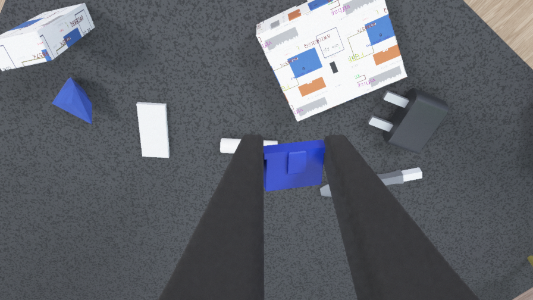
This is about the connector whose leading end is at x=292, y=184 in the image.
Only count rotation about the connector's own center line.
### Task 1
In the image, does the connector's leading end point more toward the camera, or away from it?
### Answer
away
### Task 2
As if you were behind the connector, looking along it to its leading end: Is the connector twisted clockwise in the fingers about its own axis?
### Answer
no
